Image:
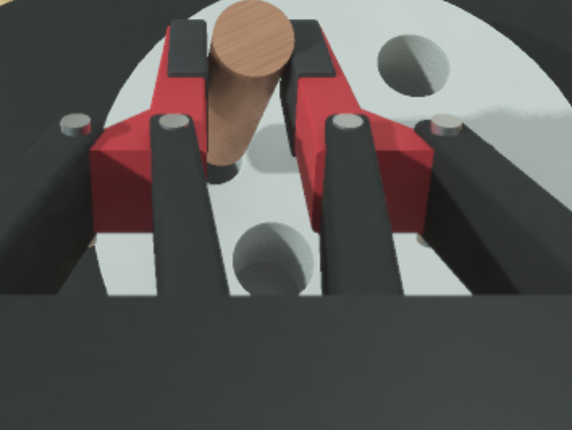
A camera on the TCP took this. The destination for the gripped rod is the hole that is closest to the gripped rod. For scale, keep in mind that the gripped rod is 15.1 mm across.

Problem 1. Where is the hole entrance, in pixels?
[215, 157]
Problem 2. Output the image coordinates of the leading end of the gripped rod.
[221, 138]
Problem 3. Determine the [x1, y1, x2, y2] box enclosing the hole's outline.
[187, 132, 242, 183]
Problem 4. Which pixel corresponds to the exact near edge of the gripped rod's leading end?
[219, 165]
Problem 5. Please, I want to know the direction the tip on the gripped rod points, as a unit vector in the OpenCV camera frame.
[-0.05, 0.31, 0.95]
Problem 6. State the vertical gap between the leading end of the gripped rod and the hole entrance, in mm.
14.5 mm
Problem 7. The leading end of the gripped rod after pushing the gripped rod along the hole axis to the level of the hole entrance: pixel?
[219, 159]
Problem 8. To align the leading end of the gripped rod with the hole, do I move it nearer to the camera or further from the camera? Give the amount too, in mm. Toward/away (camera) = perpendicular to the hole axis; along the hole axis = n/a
further, 0.6 mm
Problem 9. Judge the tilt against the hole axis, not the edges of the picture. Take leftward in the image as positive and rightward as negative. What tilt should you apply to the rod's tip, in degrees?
-3.3°
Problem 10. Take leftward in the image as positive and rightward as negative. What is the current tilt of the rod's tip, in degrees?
3.3°
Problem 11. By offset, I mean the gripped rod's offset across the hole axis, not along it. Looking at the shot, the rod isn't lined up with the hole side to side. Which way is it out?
Right
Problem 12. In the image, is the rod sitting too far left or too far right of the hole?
Right
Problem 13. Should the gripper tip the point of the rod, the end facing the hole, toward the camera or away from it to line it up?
Toward the camera
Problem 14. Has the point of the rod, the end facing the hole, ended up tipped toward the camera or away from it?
Away from it
